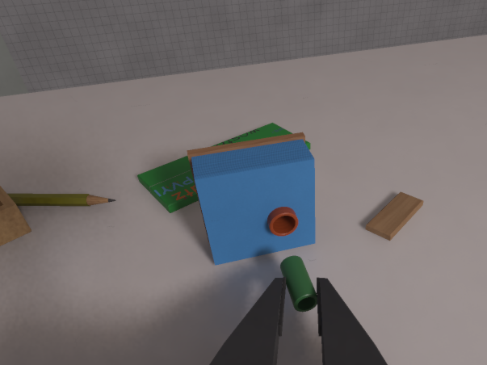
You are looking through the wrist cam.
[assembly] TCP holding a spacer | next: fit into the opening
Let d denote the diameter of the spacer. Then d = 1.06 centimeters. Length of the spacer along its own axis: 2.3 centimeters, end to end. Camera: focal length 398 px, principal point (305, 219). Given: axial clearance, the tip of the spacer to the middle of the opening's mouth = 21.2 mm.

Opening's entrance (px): (284, 225)
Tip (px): (291, 264)
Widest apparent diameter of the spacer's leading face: 24 px
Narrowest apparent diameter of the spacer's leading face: 16 px
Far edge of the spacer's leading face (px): (294, 271)
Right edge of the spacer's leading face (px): (302, 260)
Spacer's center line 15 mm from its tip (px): (300, 288)
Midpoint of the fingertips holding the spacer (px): (301, 281)
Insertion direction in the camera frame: [-0.28, -0.61, 0.74]
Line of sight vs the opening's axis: 42°
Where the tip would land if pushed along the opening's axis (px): (280, 234)
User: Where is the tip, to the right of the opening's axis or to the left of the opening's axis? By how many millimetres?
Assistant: 3.3 mm left
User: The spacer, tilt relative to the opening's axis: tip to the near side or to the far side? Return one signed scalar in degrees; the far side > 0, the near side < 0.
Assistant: 0
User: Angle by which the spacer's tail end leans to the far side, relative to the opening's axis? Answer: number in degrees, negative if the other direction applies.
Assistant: 0
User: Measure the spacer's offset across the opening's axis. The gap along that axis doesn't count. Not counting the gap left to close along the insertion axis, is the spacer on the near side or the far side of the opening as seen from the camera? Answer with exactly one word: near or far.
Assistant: far
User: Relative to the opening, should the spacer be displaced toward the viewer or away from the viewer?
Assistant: Toward the viewer
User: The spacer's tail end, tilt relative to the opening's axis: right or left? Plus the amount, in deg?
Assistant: 0°
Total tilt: 0°
